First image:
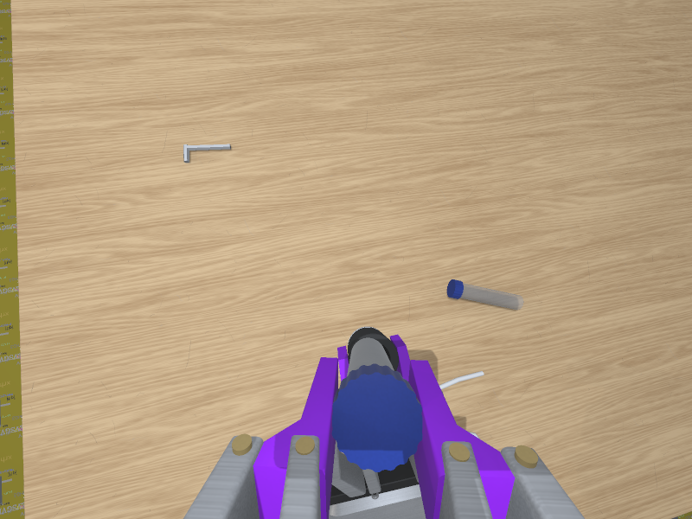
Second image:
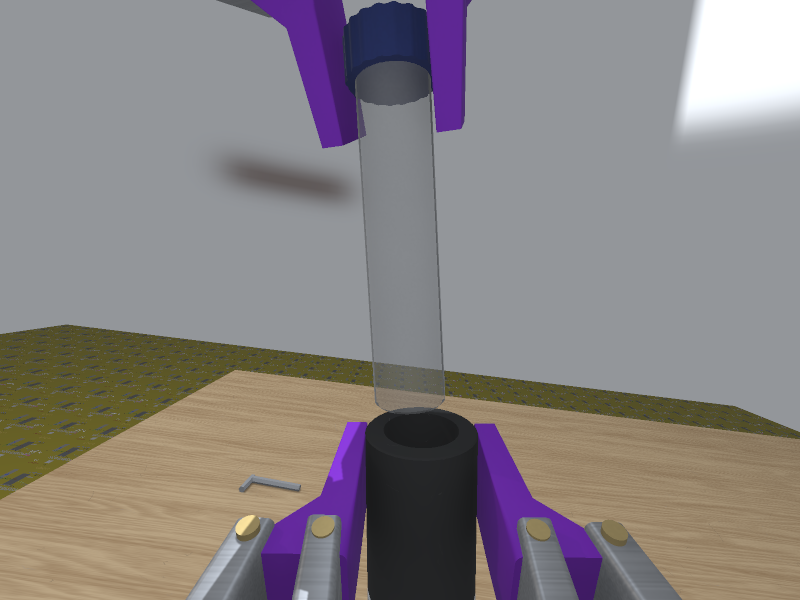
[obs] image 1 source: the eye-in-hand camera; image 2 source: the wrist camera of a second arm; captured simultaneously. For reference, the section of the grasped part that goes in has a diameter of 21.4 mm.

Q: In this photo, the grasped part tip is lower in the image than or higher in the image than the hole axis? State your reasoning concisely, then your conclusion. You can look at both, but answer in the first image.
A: Leading end at (368, 355), hole at (373, 359)
Gap along the axis ≈ 6.6 mm
Pushed straight in, it lands at (367, 353)
Its miss has a component of 6.1 px up in the image
Scale that way ≈ 1.6 px/mm
Offset = 6.1 / 1.6 = 3.8 mm
=> higher

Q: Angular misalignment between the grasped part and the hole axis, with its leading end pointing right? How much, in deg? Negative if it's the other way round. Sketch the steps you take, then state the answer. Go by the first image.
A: Leading end at (368, 355)
50 mm back along its center line: (370, 374)
If it were straight, that would be at (376, 374)
The difference has a component of 5.5 px left
At about 2.16 px/mm, that's 5.5 / 2.16 = 2.5 mm
Its tail end leans asin(2.5 / 50) = 3° that way, so its leading end points right
=> 3

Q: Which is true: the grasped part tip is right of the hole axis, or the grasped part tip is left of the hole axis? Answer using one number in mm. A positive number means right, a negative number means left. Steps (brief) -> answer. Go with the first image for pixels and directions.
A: Leading end at (368, 355), hole at (373, 359)
Gap along the axis ≈ 6.6 mm
Pushed straight in, it lands at (367, 353)
Its miss has a component of 6.2 px left
Scale that way ≈ 1.55 px/mm
Offset = 6.2 / 1.55 = 4.0 mm
=> -4.0
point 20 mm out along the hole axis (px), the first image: (376, 366)
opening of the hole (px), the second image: (421, 428)
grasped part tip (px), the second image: (410, 401)
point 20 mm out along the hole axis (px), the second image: (421, 362)
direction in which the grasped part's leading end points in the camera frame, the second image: [0.05, 0.99, 0.08]
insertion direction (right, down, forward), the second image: [0.00, 1.00, 0.09]
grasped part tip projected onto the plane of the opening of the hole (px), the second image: (410, 421)

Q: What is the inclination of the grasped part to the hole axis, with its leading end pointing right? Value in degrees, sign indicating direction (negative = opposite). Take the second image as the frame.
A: 3

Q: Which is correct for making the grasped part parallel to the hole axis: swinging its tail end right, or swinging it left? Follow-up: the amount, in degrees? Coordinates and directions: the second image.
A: right, 3°
